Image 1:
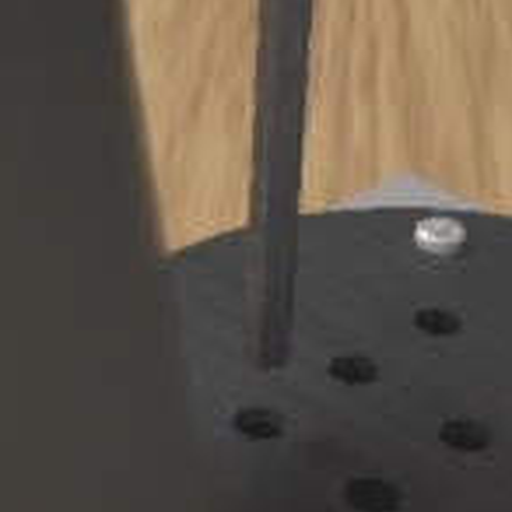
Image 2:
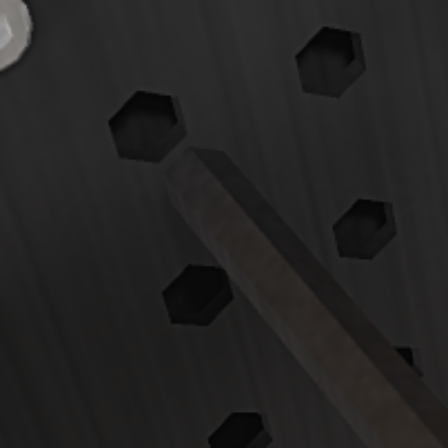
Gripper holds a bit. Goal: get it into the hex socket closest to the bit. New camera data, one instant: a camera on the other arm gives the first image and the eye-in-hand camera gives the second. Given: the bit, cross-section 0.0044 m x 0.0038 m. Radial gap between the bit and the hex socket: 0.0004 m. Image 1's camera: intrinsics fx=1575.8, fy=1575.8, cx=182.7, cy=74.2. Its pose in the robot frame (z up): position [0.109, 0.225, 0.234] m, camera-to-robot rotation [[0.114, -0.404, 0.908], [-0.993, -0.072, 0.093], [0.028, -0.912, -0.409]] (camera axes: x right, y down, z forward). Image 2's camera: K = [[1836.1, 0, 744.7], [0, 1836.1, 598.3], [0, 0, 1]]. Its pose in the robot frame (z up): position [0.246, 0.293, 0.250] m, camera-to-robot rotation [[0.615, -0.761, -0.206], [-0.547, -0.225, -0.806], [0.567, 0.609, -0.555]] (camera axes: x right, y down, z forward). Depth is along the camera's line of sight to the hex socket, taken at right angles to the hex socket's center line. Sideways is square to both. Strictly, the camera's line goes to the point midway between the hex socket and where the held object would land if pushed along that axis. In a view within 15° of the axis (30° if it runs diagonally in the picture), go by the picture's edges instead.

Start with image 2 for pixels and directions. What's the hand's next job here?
It's lined up and straight, so slide it straight in.
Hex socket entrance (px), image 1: (259, 422)
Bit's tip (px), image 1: (265, 358)
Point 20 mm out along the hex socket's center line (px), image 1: (271, 223)
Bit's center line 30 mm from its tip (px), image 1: (284, 37)
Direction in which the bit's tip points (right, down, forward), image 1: [-0.03, 0.91, 0.41]
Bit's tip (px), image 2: (196, 175)
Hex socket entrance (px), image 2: (148, 127)
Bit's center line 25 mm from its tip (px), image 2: (390, 408)
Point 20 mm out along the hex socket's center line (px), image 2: (289, 297)
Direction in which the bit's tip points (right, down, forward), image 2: [-0.57, -0.61, 0.55]
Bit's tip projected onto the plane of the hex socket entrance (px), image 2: (153, 124)
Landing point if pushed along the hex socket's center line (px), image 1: (261, 420)
